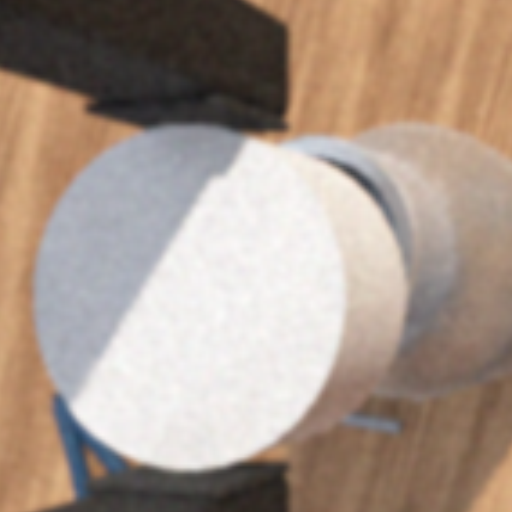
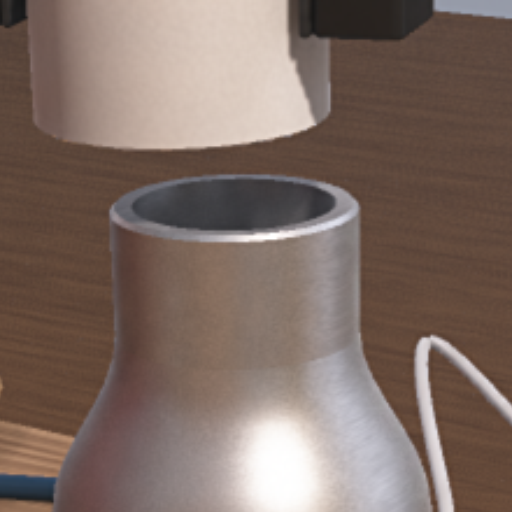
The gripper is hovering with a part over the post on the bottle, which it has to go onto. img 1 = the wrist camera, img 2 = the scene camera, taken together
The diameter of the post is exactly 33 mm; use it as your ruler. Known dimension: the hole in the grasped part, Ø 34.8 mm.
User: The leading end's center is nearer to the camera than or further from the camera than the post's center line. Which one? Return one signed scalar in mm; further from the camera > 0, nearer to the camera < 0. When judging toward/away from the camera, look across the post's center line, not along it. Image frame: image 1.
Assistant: 0.1
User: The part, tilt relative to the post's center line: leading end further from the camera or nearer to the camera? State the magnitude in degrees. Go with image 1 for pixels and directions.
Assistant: 0°
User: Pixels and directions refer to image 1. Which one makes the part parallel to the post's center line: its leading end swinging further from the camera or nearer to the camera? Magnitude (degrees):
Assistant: 0°
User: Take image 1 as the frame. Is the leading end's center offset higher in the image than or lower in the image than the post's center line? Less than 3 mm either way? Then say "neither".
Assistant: lower
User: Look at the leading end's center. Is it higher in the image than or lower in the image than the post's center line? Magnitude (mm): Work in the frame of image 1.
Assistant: 7.1 mm lower
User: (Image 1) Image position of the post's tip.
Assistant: [310, 248]
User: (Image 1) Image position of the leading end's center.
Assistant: [268, 296]
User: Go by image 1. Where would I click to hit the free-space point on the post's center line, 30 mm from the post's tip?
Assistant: [190, 233]
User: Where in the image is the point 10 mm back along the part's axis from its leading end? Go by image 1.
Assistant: [228, 296]
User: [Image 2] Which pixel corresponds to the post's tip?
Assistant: [234, 203]
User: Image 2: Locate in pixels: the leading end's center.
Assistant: [182, 115]
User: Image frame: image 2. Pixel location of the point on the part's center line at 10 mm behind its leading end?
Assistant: [179, 38]
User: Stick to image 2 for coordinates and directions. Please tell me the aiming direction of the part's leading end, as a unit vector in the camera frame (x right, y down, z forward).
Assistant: [0.03, 0.90, 0.43]
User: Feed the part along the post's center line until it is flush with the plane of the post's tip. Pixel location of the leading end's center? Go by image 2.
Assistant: [184, 199]
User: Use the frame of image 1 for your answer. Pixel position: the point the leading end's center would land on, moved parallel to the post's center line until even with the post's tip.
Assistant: [306, 297]
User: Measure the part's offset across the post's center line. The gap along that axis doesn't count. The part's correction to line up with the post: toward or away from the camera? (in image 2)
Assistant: Toward
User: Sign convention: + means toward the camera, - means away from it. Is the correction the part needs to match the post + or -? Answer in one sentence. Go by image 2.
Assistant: The correction is +.
